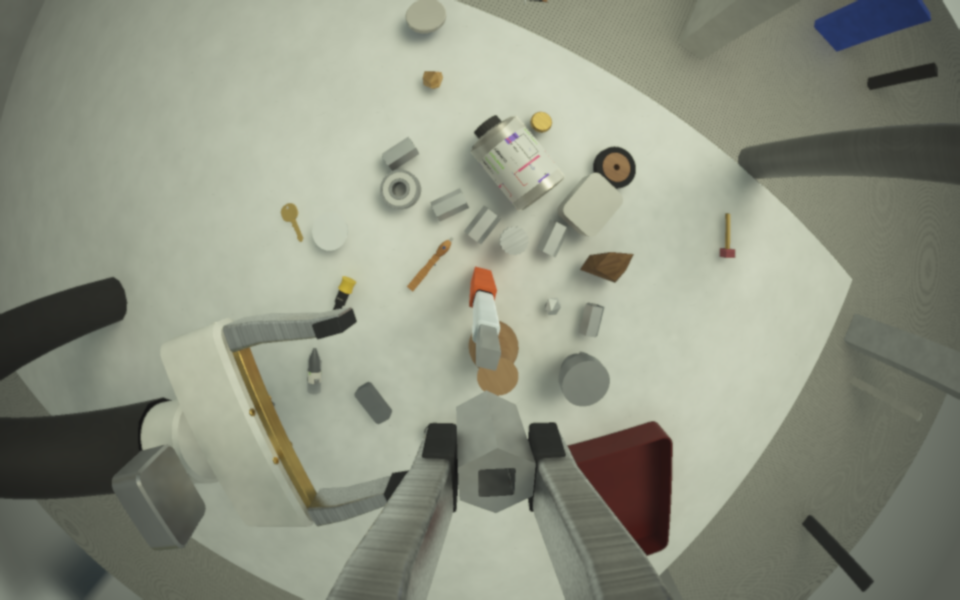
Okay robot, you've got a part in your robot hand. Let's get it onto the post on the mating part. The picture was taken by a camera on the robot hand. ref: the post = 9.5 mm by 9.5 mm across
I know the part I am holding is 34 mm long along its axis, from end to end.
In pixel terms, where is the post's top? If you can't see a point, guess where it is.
[488, 359]

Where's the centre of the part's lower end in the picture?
[486, 420]

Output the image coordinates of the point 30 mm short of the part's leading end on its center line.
[495, 473]

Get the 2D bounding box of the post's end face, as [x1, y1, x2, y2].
[475, 347, 501, 370]

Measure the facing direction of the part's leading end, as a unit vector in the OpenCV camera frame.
[-0.07, -0.22, 0.97]

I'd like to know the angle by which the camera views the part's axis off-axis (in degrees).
31°

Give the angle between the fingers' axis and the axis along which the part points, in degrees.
5°

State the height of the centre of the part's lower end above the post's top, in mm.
46.9 mm

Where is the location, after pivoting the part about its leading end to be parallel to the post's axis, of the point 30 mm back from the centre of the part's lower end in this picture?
[488, 473]

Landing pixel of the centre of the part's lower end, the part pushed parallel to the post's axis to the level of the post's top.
[483, 369]

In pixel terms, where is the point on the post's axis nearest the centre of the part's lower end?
[493, 407]

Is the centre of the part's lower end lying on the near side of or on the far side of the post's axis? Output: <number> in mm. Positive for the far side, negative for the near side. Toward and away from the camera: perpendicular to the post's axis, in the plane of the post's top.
4.7

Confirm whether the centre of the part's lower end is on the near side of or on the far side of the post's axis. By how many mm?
far side, 4.7 mm

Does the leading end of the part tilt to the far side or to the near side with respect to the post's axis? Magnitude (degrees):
near side, 1°

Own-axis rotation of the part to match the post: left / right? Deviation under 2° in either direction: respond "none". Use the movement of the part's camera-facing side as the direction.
right

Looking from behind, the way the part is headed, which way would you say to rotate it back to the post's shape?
Clockwise.

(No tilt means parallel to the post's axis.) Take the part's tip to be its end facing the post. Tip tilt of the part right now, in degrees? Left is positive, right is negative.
+3°
